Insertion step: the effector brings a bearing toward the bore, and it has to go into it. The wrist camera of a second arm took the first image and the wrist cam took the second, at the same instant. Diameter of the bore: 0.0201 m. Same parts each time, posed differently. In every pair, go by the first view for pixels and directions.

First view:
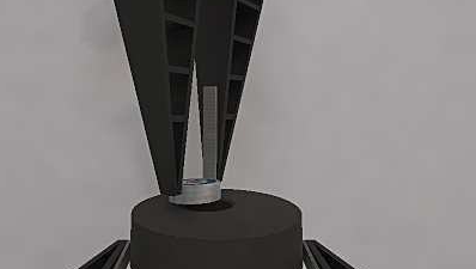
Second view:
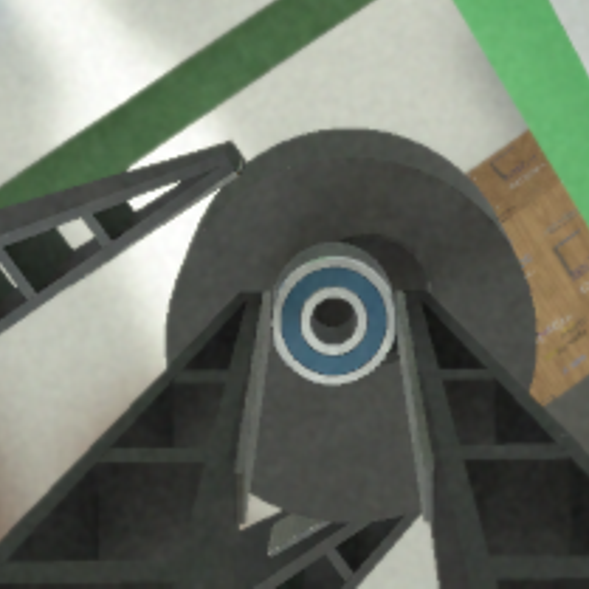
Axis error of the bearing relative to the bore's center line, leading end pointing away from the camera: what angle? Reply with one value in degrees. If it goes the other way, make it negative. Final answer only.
-4
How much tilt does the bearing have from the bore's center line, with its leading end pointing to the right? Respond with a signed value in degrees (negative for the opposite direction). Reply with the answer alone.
2
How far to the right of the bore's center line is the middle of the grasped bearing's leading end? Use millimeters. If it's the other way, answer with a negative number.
-4.5
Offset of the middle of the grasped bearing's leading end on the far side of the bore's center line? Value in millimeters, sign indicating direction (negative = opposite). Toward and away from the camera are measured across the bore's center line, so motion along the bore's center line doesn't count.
-4.2
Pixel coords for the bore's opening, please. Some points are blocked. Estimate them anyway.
[206, 203]
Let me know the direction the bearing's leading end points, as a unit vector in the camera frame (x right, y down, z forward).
[0.04, 0.98, -0.18]

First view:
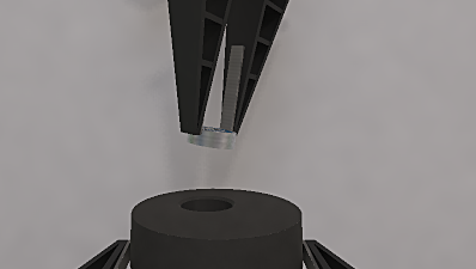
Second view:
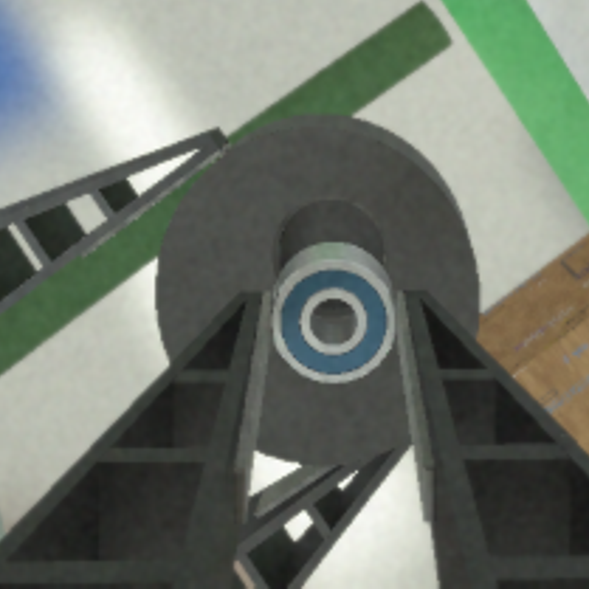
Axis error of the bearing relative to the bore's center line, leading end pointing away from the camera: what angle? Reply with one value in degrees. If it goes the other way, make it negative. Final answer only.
1
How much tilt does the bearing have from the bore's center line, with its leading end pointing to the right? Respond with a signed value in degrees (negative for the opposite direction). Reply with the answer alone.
-8
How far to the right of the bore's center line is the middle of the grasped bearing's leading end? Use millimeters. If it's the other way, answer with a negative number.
1.3
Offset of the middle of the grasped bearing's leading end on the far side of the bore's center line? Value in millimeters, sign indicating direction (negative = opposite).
1.8
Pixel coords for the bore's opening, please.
[206, 203]
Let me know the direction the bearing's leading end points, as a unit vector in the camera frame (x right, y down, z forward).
[-0.15, 0.98, -0.11]

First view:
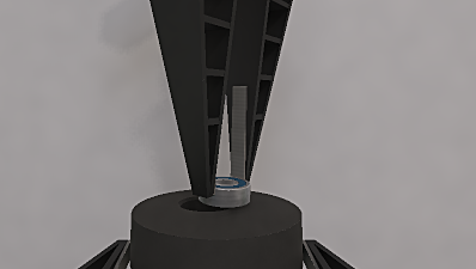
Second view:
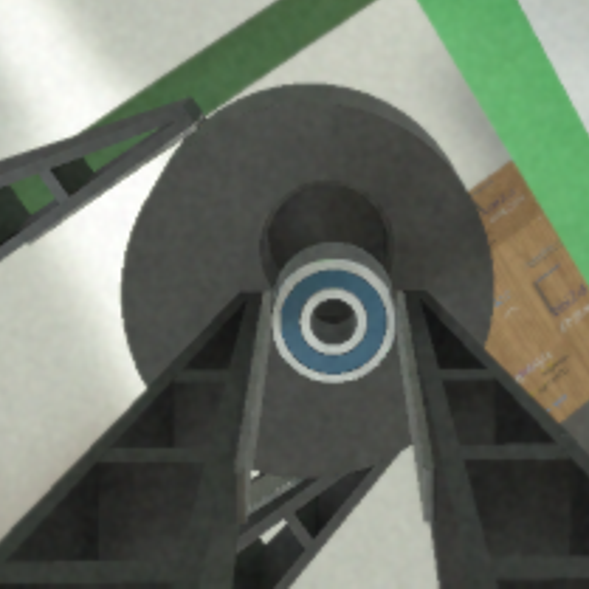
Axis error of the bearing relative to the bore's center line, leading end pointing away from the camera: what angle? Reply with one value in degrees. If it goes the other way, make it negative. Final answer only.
3
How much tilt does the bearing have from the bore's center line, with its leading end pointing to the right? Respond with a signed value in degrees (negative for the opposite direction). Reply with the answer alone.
-1
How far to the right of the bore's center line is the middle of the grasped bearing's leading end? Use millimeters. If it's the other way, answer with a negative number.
6.7
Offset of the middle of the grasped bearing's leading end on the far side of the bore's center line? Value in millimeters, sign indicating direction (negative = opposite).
-3.6
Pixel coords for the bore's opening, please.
[206, 203]
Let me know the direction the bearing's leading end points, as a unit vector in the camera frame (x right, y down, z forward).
[-0.03, 1.00, -0.07]

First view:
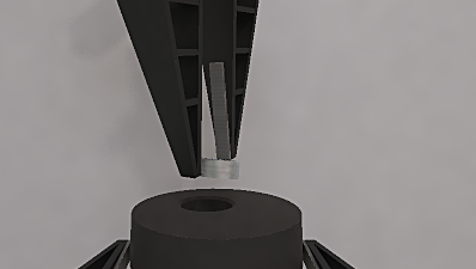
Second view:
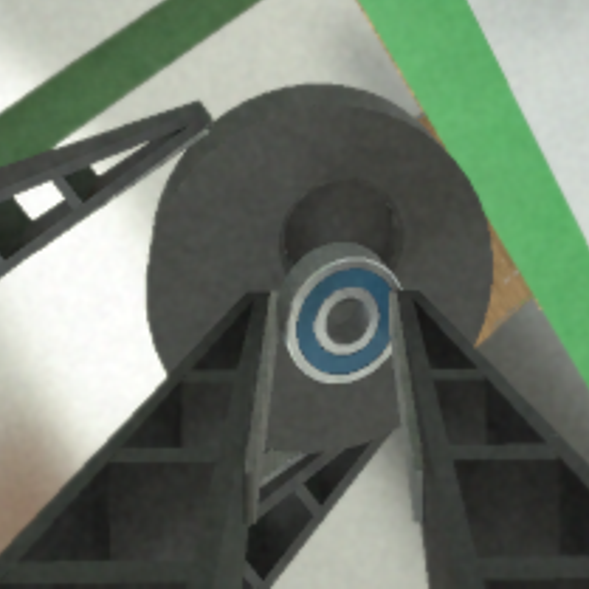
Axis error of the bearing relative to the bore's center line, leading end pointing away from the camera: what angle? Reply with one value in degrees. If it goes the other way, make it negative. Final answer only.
-7
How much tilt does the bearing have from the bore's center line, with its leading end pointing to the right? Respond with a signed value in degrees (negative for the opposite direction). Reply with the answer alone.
-5
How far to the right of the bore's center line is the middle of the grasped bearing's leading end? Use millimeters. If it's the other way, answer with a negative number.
2.3
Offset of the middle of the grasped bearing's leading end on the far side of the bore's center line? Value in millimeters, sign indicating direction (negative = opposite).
-5.4
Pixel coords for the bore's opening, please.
[206, 203]
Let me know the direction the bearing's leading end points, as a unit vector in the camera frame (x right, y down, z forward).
[-0.09, 0.96, -0.25]
